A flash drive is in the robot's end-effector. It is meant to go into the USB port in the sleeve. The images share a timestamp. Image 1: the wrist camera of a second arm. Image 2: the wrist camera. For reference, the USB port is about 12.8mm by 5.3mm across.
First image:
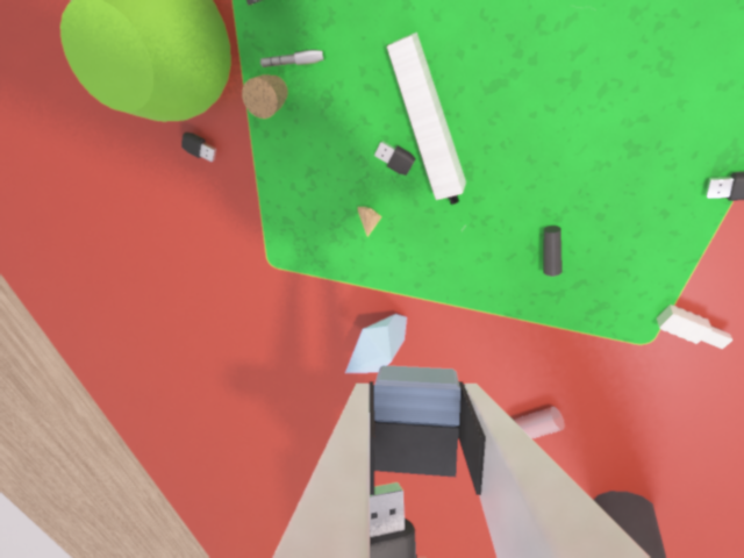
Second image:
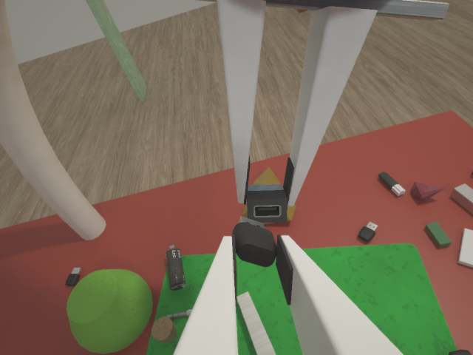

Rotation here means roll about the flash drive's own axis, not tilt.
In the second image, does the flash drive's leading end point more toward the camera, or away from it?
Away

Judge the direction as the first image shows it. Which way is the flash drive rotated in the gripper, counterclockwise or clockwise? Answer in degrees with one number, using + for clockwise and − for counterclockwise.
-20

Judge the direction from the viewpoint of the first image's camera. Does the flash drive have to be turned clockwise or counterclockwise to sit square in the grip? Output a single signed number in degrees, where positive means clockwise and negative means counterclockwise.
20

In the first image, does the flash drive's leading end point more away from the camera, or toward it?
Toward

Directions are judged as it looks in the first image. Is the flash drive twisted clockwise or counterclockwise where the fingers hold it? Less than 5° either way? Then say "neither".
Counterclockwise

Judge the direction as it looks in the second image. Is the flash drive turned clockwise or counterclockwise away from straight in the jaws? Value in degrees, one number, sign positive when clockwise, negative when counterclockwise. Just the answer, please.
20
